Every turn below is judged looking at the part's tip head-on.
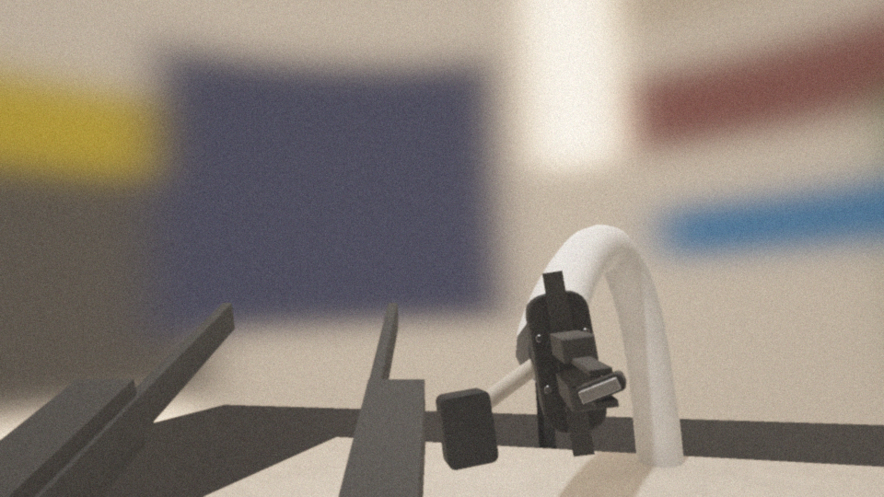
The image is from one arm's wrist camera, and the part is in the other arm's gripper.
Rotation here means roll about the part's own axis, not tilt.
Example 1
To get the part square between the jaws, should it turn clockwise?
Yes
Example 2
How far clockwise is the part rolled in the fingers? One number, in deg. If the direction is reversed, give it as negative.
-16
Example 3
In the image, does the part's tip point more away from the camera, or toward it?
Toward
